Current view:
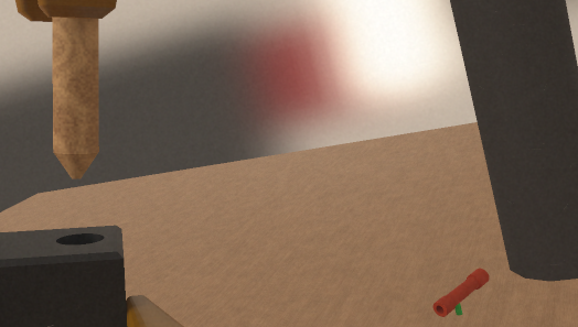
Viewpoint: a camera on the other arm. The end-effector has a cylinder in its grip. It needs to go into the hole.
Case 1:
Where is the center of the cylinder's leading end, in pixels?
(76, 178)

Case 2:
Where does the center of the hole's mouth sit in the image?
(80, 239)

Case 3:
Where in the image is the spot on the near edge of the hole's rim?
(80, 244)

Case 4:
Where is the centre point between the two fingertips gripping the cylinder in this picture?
(65, 19)

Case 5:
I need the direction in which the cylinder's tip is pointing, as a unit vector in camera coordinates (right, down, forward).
[-0.01, 1.00, 0.09]

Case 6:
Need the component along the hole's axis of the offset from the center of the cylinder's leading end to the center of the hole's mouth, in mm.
11.6 mm

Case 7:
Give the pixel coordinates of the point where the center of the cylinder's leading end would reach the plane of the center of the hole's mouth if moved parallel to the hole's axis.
(79, 234)

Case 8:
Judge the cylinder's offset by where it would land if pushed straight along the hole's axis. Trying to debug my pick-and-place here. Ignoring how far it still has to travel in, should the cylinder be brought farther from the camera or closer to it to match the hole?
Closer

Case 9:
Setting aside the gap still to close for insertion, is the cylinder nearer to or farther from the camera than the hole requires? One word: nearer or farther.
farther

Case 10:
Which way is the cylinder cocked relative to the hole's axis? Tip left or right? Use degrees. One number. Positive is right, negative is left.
-3

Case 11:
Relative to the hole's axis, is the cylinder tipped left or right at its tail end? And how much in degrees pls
right, 3 deg
